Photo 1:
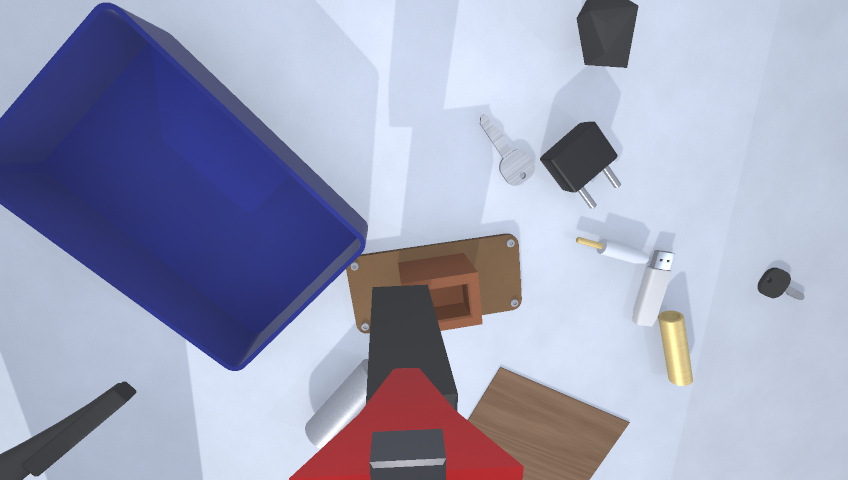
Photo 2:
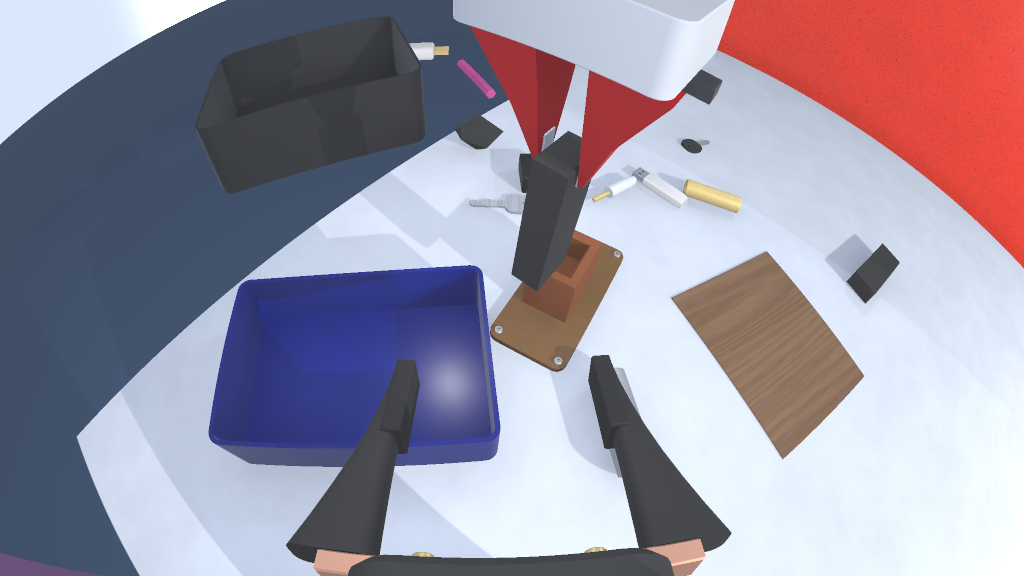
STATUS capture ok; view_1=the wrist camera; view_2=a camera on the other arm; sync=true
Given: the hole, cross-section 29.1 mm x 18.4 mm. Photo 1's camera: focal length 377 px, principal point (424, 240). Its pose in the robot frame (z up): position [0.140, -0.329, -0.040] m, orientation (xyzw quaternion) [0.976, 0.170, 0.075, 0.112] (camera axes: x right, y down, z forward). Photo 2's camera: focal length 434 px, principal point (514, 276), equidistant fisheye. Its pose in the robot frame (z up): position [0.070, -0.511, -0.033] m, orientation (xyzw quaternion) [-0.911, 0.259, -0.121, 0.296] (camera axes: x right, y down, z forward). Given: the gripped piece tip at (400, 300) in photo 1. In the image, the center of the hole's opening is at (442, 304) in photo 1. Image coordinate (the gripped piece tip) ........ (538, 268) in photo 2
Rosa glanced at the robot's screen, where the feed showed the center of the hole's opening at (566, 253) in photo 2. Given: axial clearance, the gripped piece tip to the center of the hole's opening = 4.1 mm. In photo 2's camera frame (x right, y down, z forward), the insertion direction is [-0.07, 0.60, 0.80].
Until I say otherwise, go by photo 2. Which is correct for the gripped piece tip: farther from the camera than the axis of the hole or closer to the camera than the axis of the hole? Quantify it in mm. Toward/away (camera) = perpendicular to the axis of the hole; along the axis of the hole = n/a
closer, 18.8 mm

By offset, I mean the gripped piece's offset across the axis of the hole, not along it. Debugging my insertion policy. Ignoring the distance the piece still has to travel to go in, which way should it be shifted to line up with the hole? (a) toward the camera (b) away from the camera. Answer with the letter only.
b
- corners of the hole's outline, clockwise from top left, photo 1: (413, 292), (467, 284), (470, 315), (418, 324)
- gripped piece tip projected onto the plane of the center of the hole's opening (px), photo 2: (537, 272)

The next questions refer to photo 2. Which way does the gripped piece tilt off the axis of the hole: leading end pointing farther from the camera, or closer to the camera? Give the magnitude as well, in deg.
farther, 1°

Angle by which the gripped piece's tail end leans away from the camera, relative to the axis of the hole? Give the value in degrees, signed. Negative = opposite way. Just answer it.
-1

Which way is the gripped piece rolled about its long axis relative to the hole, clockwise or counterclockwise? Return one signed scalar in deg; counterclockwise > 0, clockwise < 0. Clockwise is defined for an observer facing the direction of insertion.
-7
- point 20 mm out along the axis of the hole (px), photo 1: (449, 321)
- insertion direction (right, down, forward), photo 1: [-0.11, -0.24, 0.96]
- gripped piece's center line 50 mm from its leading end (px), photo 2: (554, 206)
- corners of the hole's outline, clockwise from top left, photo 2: (562, 232), (589, 244), (570, 276), (541, 263)
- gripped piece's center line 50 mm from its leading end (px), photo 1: (406, 357)
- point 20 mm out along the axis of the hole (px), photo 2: (572, 230)
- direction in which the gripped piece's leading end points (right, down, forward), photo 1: [-0.11, -0.30, 0.95]
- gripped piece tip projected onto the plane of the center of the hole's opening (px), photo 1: (400, 297)

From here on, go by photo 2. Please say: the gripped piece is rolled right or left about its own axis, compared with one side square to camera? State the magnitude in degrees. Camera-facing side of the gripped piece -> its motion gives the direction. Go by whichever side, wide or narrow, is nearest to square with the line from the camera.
left, 22°

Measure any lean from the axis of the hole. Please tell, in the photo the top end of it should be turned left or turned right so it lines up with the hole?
left

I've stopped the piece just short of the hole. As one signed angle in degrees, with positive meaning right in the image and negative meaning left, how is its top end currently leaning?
3°

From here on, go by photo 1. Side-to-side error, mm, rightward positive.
-21.1 mm

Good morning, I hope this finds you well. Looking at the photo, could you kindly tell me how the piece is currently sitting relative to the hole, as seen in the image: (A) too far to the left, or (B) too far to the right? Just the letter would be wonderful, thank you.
A
